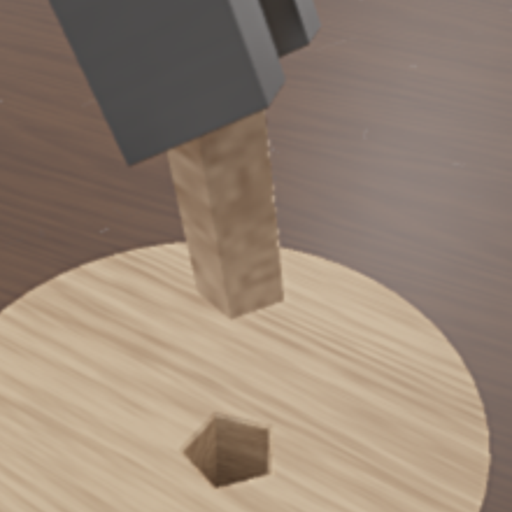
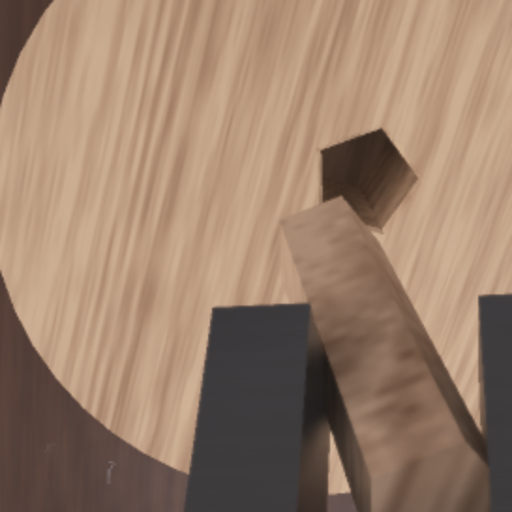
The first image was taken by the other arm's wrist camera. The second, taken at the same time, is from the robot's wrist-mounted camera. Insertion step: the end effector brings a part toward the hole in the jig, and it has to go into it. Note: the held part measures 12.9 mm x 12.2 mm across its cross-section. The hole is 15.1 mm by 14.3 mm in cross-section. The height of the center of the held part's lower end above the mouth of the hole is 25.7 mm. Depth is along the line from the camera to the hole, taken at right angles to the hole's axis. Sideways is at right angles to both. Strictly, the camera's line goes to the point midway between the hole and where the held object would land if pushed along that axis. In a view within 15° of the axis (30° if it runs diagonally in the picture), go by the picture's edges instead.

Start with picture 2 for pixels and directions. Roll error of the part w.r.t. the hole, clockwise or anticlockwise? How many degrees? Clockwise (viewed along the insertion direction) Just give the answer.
Anticlockwise, 1°
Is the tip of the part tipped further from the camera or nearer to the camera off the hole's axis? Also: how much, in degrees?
Nearer, 8°
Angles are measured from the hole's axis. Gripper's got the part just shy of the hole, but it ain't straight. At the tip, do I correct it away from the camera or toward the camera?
Away
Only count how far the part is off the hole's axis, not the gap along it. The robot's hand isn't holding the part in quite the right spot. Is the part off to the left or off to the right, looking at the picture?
It's off to the left.
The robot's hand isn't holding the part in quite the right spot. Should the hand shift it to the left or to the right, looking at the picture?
It should shift it to the right.
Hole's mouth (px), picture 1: (230, 449)
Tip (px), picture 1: (244, 286)
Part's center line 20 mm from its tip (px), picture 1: (225, 161)
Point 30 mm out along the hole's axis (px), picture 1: (230, 305)
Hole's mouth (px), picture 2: (366, 181)
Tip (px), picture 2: (325, 246)
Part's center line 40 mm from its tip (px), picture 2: (406, 437)
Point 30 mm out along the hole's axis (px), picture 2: (405, 248)
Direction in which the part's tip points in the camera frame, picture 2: [-0.26, -0.55, 0.79]
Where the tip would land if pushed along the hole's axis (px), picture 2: (304, 189)
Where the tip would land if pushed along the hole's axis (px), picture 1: (242, 408)
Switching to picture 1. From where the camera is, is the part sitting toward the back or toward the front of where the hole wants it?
back
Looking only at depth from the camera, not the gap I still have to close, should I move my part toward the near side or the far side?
Toward the near side.
